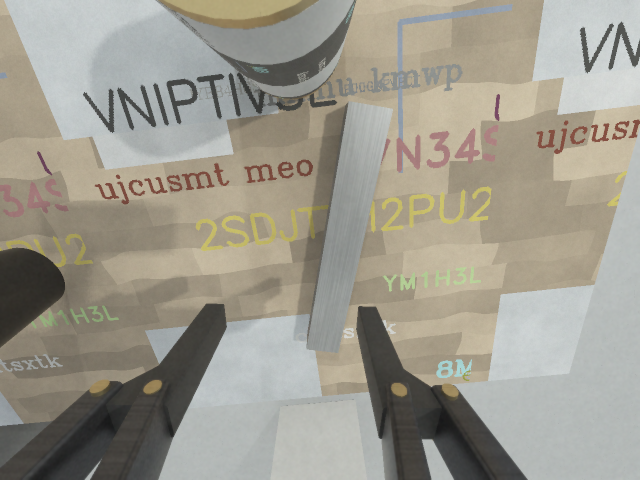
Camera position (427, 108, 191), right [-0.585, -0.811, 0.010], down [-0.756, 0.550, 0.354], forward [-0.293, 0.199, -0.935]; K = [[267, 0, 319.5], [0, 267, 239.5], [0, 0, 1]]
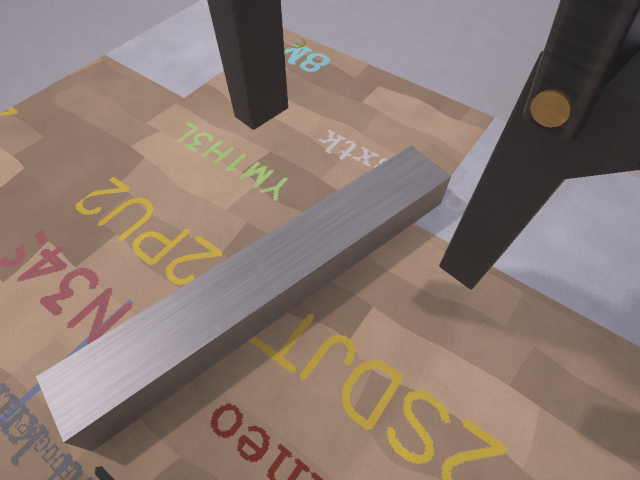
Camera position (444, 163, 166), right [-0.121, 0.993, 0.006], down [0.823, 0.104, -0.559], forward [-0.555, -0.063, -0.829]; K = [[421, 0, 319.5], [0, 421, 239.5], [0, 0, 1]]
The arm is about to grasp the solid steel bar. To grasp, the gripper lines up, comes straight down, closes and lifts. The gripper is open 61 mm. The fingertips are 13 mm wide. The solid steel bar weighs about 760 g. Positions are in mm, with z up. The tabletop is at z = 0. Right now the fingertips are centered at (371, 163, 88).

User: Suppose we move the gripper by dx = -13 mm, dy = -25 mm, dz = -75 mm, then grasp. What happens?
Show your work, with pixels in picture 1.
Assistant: Open fingertips: (296, 246) and (380, 248)
Their height above the table: 13 mm
Way in: clear.
The fingers overlap it by 8 mm from their tips.
Width at the pads: 27 mm
Once gripped, the pads press on it about 5° from head-on.
Weight: about 760 g
Center of mass: (341, 243), 2 mm horizontally from the middle of where it's gripped
The pads can hold that.
Answer: It's held firmly, and lifts cleanly.

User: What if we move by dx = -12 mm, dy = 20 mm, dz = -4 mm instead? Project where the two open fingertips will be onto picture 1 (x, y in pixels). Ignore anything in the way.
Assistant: (215, 345) and (335, 347)

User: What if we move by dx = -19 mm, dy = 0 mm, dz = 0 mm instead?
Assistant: (252, 342) and (378, 344)

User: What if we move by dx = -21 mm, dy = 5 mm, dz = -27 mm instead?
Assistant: (258, 315) and (362, 317)

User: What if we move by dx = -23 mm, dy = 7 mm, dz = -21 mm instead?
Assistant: (255, 327) and (363, 328)

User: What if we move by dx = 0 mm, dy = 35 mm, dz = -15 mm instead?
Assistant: (185, 331) and (298, 333)

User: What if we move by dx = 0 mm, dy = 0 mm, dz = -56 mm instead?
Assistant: (252, 263) and (345, 265)

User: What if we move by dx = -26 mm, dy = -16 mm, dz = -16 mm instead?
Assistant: (291, 315) and (404, 317)

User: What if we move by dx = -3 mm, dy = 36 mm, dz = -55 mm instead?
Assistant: (215, 295) and (304, 297)
